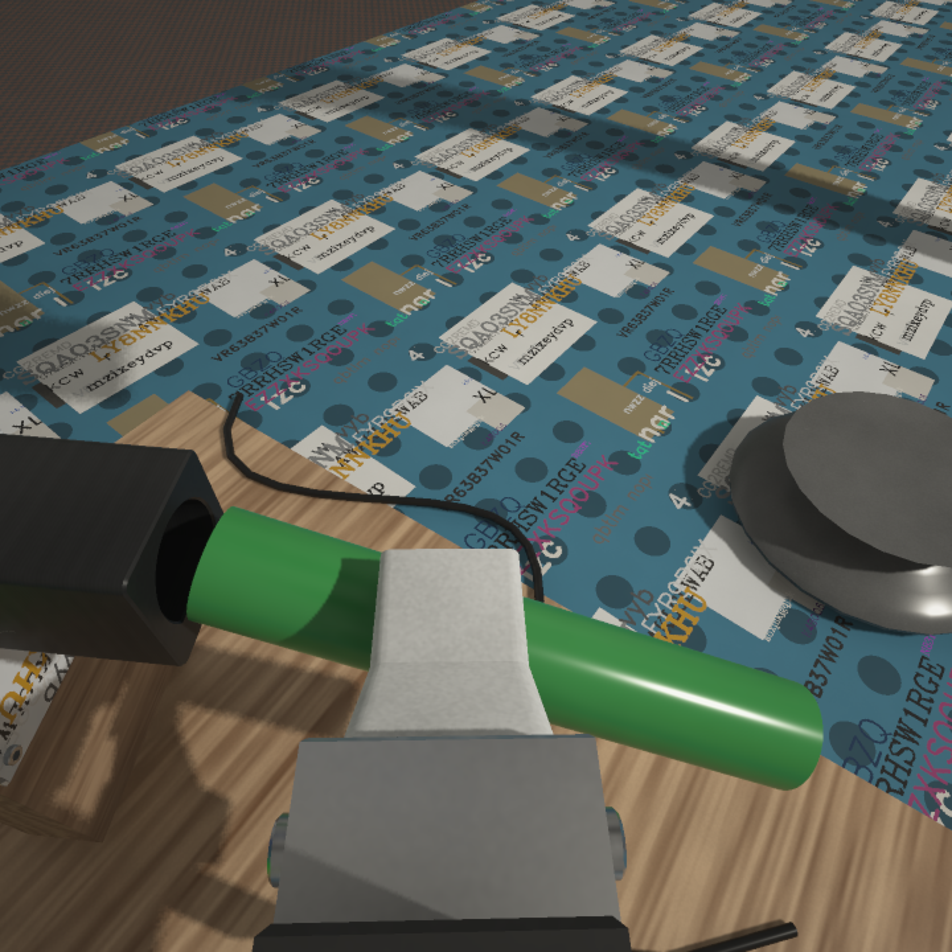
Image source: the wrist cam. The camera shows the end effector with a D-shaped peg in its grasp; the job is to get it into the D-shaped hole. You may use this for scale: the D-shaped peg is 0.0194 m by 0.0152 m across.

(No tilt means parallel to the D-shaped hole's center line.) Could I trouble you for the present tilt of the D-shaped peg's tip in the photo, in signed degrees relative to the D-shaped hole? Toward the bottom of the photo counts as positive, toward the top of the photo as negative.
-11.6°

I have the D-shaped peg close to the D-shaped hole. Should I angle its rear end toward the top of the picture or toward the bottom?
Top

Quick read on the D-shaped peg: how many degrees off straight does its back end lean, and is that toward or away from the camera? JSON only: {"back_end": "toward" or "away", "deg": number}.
{"back_end": "away", "deg": 12.0}

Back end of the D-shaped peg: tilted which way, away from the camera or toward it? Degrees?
Away from the camera, 12.0°

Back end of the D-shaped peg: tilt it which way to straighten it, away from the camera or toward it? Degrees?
Toward the camera, 12.0°
